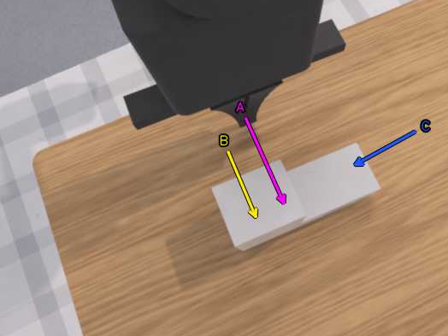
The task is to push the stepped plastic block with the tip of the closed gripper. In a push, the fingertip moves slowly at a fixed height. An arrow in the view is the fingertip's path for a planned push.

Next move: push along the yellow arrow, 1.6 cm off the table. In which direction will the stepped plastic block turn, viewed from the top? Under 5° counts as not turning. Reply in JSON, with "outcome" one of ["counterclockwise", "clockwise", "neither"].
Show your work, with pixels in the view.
The push goes from [228, 152] to [255, 216].
In the view, it goes mostly down.
The center of mass is at [284, 200].
The push's line passes left of the center of mass.
Pushing down, left of the center of mass, turns it counterclockwise.
Answer: {"outcome": "counterclockwise"}
